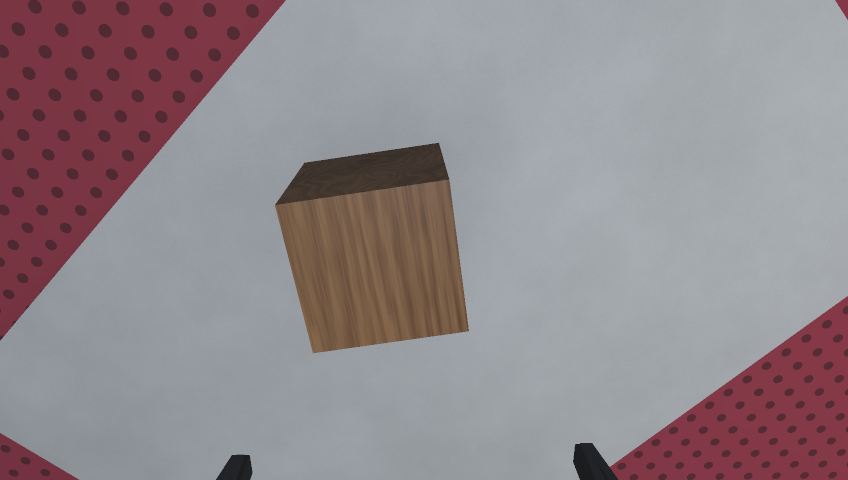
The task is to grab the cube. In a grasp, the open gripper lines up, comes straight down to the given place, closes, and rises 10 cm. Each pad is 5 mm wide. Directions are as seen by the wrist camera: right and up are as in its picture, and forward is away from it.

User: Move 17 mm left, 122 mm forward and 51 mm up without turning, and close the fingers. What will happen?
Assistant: It's held firmly, and lifts cleanly.

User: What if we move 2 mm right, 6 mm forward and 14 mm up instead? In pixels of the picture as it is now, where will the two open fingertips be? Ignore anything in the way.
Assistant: [267, 386] and [574, 377]

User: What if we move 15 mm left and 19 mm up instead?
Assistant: [177, 367] and [501, 358]

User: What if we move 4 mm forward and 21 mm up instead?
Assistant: [256, 354] and [569, 346]
